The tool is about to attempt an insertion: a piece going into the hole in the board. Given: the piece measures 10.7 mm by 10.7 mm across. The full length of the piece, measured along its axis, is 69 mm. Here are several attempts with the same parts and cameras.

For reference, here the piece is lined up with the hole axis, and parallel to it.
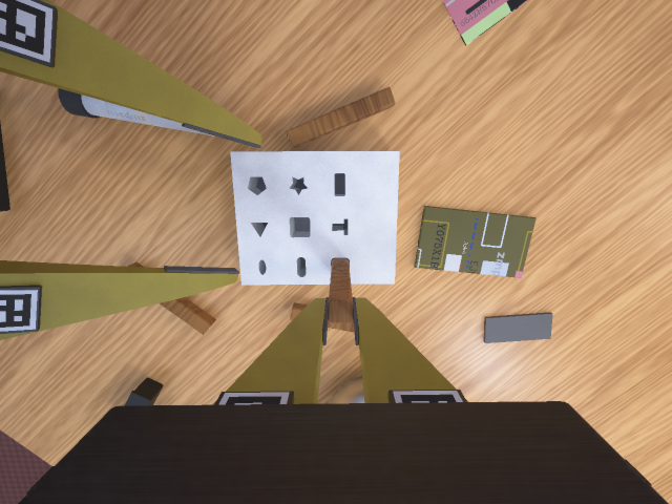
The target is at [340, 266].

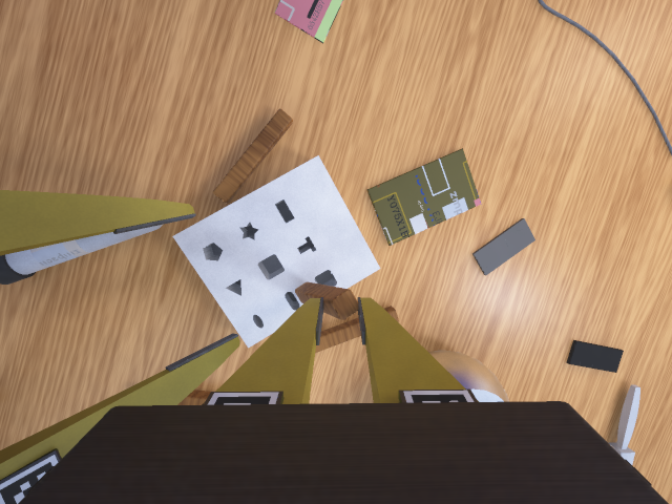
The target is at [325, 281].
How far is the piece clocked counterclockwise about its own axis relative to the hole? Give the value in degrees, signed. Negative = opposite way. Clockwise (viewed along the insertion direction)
0
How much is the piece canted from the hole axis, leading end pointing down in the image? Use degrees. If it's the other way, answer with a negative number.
9
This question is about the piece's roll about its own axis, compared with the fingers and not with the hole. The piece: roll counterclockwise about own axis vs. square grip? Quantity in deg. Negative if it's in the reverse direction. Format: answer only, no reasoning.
31
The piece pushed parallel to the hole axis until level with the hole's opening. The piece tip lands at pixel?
[304, 291]

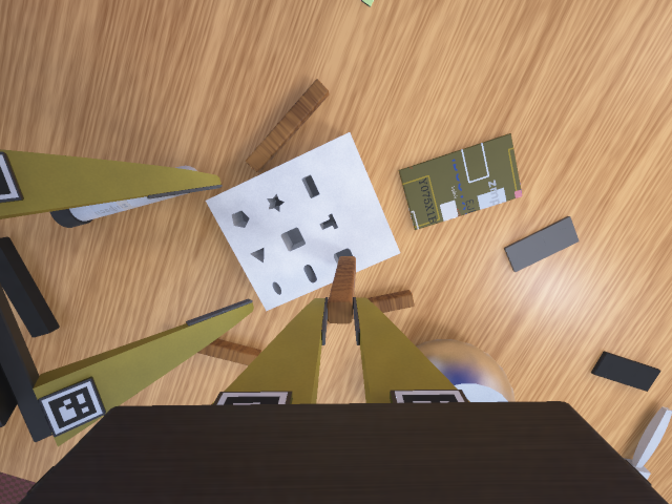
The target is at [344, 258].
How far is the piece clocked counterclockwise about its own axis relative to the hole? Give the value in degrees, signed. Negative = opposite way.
-23
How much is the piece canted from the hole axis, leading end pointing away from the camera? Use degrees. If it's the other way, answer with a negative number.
-1
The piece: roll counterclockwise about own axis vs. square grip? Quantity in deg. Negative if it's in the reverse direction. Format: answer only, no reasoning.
1
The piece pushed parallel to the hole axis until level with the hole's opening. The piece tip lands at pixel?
[347, 260]

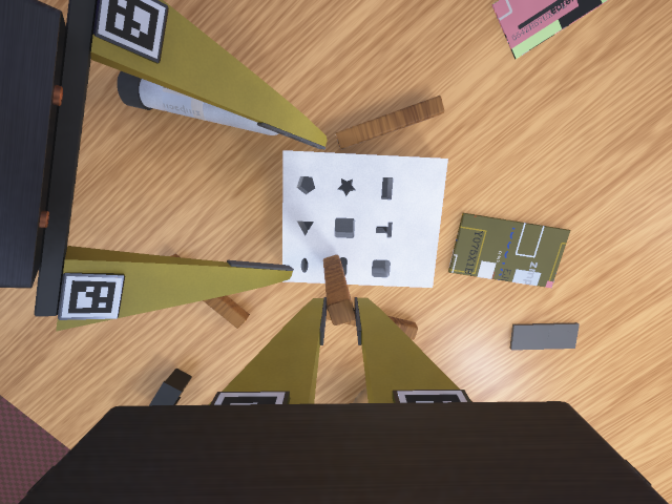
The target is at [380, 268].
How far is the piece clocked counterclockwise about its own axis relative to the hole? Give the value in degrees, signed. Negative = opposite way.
19
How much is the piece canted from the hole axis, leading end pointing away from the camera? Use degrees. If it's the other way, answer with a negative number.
-3
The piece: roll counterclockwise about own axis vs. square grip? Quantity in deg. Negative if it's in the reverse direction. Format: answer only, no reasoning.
16
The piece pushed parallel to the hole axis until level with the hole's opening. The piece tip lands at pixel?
[333, 262]

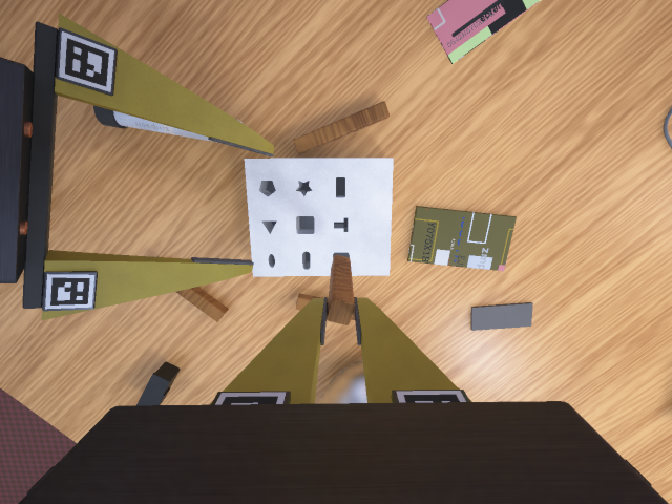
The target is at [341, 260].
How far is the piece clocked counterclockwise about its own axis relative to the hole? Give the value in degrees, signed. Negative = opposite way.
-15
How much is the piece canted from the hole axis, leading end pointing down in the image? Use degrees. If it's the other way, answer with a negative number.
-2
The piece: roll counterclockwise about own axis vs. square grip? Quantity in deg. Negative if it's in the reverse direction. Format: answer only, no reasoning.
-15
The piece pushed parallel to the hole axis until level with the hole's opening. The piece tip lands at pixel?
[340, 254]

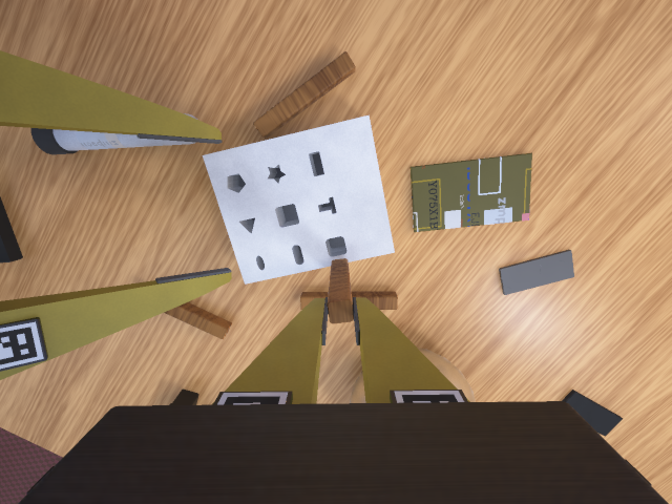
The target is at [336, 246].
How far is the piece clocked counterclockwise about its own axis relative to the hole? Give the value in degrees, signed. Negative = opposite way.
-6
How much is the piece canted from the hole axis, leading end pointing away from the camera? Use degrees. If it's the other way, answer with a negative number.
2
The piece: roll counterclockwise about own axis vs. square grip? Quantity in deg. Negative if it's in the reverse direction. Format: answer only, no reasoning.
6
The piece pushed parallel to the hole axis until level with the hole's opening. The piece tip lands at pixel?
[340, 266]

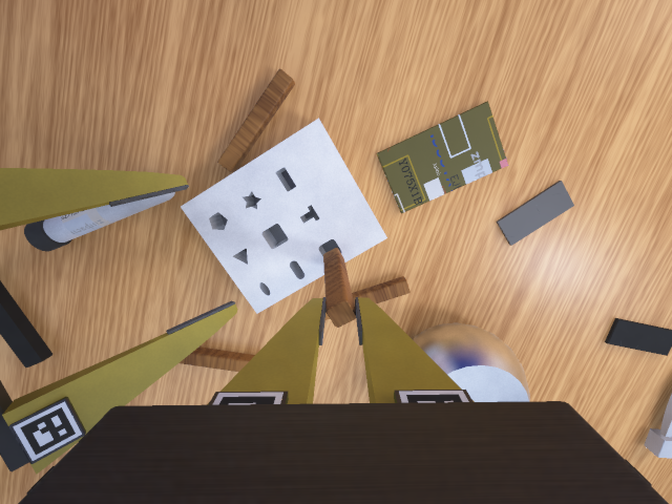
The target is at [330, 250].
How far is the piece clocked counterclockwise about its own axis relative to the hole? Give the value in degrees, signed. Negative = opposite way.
-2
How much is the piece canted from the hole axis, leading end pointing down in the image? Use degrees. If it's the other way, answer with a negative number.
-7
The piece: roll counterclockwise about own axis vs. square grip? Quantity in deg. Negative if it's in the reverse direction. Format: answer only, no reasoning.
28
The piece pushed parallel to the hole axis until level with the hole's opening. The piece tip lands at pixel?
[333, 256]
